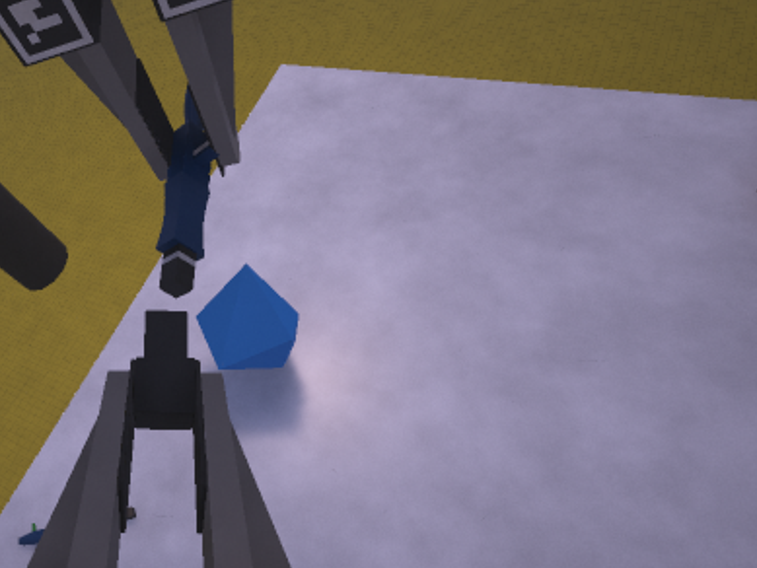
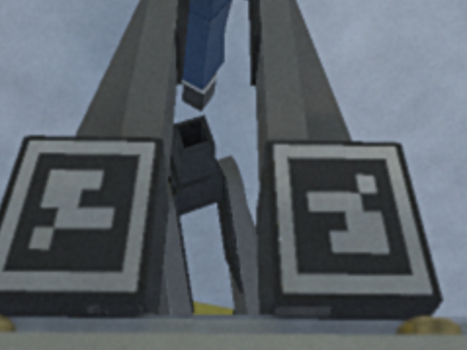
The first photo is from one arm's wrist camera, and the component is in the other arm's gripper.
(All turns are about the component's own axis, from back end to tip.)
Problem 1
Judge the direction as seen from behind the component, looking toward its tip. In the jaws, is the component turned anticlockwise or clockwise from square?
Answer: clockwise

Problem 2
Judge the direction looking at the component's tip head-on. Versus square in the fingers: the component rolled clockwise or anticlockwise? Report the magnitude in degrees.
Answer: 29 deg anticlockwise

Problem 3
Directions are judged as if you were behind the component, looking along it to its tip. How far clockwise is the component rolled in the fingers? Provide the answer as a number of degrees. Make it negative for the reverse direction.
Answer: 29
